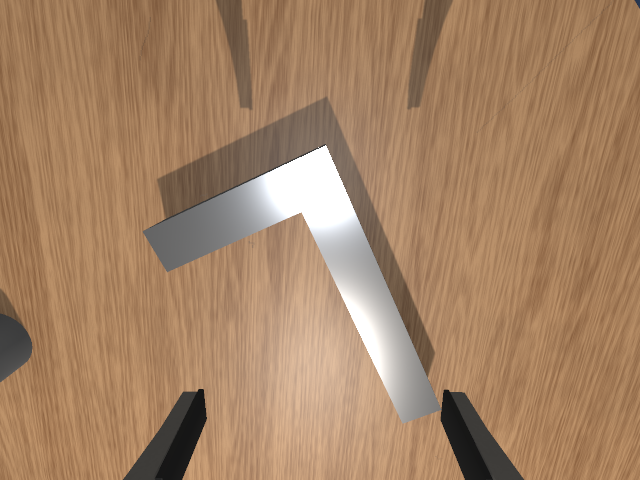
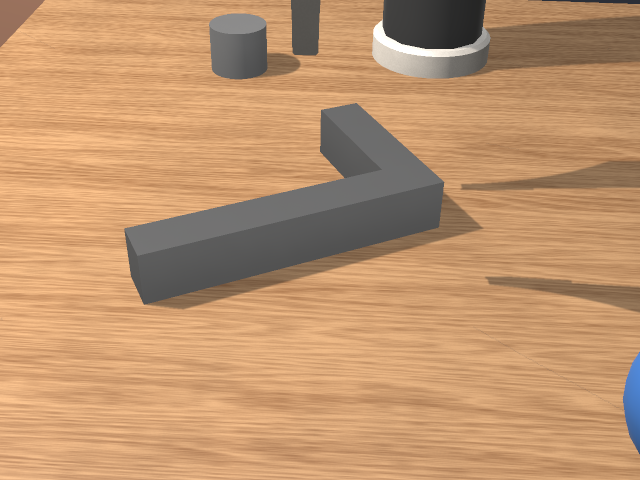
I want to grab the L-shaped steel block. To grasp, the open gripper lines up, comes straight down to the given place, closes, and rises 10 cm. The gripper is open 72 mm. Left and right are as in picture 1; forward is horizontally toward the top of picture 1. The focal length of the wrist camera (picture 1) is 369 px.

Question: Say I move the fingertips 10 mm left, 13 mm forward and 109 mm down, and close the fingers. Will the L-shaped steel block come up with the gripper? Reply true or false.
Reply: false
